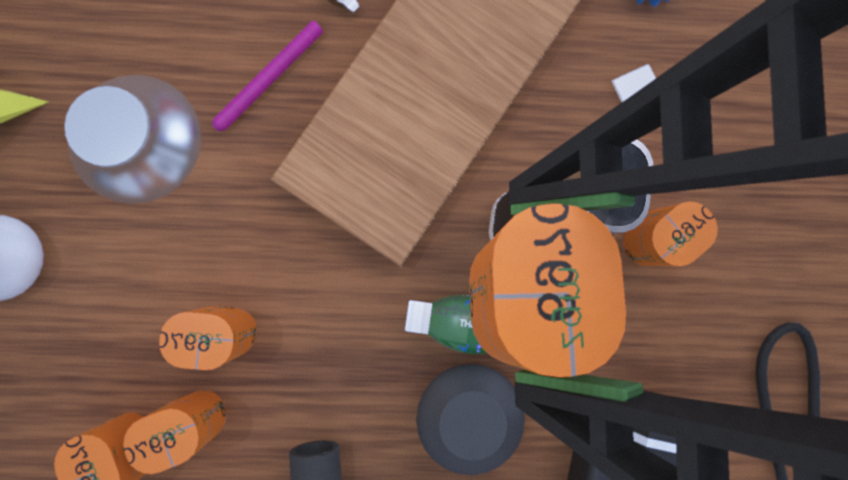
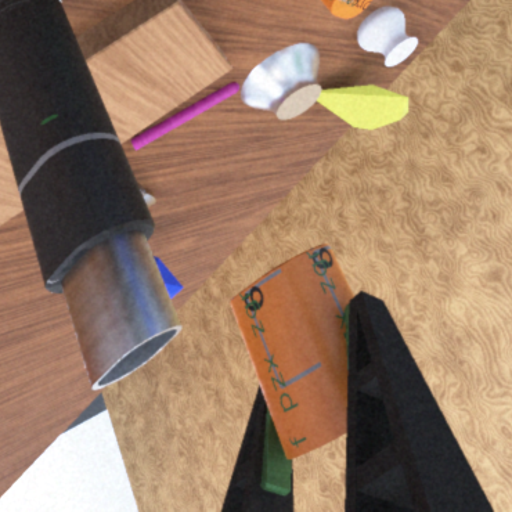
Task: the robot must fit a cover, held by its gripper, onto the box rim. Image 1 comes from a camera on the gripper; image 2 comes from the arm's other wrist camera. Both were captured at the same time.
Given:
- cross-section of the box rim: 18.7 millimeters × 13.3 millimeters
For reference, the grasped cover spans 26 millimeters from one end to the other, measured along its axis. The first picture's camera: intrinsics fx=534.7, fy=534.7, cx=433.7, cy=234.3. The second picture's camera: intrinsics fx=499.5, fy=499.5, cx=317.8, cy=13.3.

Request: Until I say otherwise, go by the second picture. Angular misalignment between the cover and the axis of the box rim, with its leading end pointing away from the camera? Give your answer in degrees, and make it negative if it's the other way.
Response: -4.8
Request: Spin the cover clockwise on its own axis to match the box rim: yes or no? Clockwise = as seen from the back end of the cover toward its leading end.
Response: yes
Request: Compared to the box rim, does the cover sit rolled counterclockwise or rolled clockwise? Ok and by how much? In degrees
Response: counterclockwise, 8.9°
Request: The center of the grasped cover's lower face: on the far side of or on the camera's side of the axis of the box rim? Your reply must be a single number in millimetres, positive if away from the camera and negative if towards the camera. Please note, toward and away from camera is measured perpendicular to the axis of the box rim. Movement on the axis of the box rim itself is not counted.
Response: -5
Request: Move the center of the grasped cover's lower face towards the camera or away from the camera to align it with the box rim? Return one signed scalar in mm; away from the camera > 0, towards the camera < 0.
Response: 5
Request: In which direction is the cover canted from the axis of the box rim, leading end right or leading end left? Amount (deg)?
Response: right, 4.9°
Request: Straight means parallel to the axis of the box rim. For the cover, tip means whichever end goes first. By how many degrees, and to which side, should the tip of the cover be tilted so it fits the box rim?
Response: 4.9° to the left
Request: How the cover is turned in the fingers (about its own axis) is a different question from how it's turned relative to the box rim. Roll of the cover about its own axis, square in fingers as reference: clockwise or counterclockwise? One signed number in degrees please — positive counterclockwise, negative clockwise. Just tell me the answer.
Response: 0.0
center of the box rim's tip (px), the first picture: (617, 183)
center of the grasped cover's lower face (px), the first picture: (517, 299)
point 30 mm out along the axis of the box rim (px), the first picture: (702, 148)
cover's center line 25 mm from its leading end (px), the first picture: (556, 288)
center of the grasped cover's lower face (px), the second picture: (279, 272)
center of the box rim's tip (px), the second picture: (138, 357)
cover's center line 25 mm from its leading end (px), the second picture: (340, 414)
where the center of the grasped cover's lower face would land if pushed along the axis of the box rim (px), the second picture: (274, 261)
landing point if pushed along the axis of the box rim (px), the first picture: (515, 298)
